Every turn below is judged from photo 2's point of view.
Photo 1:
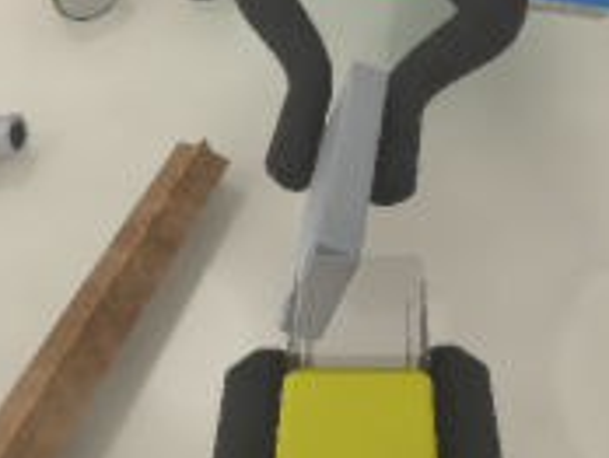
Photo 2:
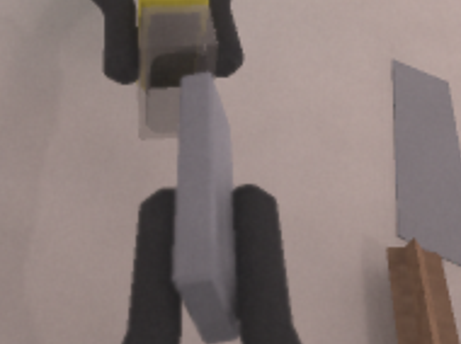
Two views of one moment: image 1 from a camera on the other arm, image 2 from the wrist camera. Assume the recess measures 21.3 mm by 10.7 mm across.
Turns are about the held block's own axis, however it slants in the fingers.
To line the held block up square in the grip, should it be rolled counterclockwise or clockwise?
clockwise
